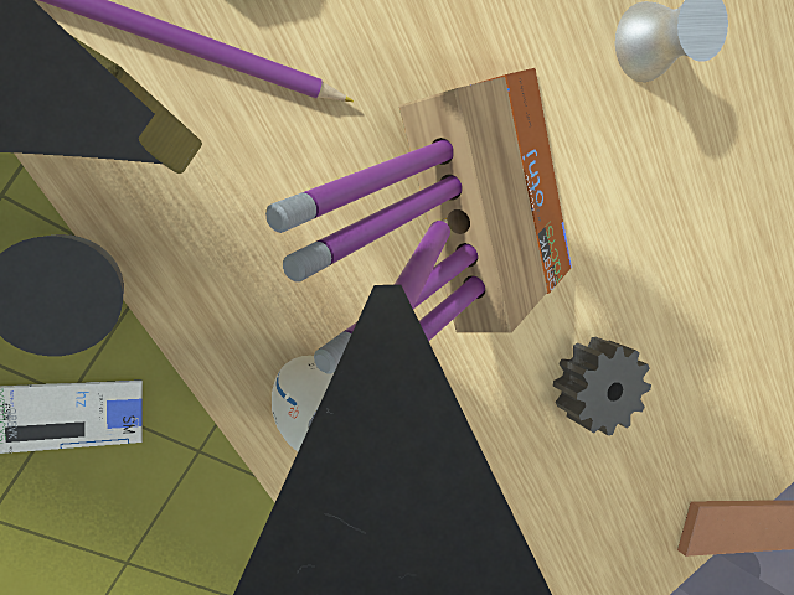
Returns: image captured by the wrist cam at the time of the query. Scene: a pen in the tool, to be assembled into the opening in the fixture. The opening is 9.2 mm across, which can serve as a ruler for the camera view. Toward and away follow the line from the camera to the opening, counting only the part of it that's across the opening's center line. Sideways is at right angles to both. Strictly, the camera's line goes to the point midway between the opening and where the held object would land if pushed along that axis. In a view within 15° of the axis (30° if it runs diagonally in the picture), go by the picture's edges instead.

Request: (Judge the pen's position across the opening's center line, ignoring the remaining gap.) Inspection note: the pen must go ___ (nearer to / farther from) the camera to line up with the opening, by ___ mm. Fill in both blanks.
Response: Nearer to, 1 mm

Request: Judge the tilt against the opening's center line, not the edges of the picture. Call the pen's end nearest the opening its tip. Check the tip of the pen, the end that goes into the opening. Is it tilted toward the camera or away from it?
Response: Away from it

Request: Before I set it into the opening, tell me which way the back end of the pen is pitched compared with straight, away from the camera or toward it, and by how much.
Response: Toward the camera by 16°

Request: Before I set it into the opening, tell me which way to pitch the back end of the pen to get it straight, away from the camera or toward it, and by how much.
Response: Away from the camera by 16°

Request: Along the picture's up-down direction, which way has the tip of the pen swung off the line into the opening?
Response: Upward

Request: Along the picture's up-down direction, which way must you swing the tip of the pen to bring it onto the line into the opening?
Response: Downward

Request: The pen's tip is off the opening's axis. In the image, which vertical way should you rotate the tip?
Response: Down

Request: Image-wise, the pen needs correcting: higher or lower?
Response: Lower

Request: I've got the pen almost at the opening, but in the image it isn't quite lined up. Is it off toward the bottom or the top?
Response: top

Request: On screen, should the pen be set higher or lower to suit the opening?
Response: lower
